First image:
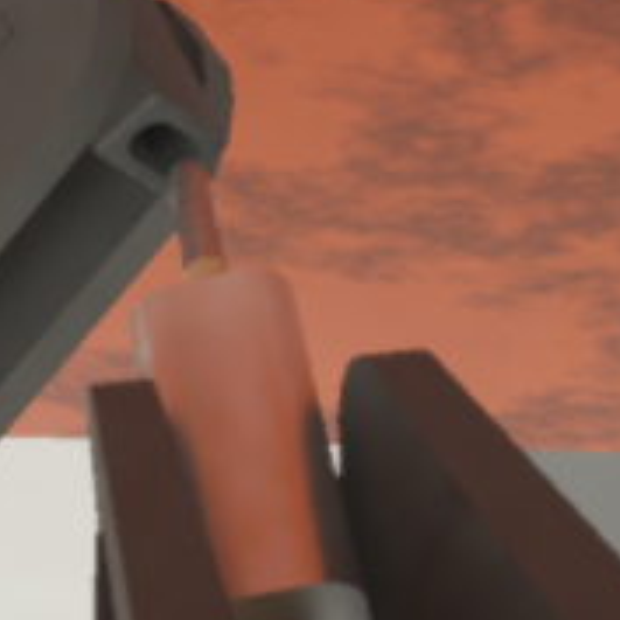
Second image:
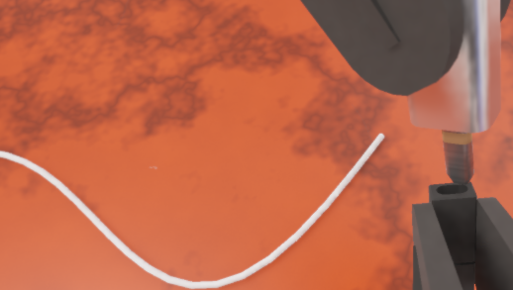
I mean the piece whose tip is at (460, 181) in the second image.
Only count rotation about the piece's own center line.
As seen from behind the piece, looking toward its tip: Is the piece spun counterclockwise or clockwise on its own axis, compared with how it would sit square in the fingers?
Counterclockwise

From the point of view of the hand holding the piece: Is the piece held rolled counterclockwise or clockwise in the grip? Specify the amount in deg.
10° counterclockwise

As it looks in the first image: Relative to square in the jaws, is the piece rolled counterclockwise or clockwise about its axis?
Counterclockwise

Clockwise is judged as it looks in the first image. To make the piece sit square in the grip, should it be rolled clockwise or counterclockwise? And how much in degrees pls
10° clockwise
